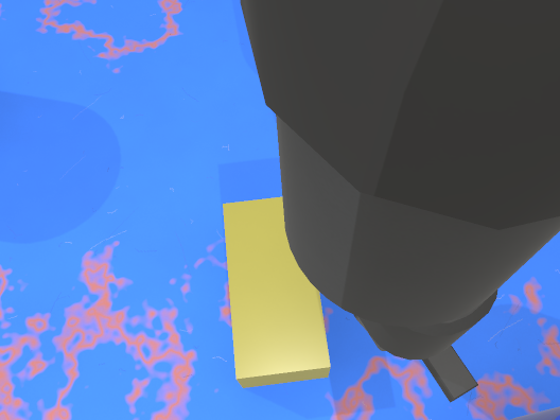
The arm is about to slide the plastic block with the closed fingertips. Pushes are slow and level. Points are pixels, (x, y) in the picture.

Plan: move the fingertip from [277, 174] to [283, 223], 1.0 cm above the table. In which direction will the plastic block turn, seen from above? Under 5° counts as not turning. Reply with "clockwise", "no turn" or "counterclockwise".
no turn
